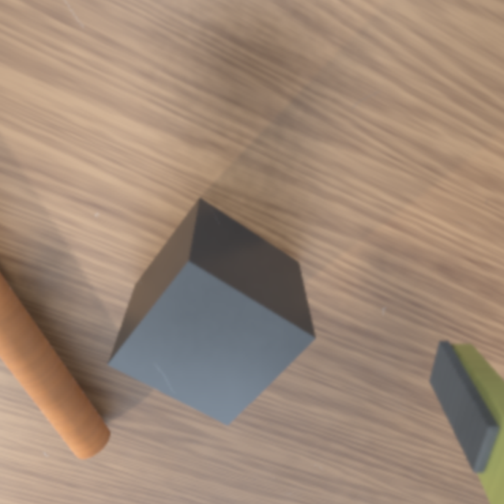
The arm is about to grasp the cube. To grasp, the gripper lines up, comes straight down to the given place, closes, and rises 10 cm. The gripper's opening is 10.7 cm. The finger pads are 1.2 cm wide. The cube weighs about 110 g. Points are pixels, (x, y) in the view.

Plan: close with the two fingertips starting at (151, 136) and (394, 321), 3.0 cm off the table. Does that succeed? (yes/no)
no
